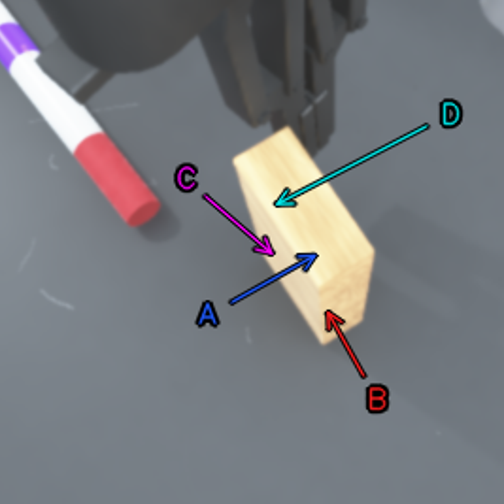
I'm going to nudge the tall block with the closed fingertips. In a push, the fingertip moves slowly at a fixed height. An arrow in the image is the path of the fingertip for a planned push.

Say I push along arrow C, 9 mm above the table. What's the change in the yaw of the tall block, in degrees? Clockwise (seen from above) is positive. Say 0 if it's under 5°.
0
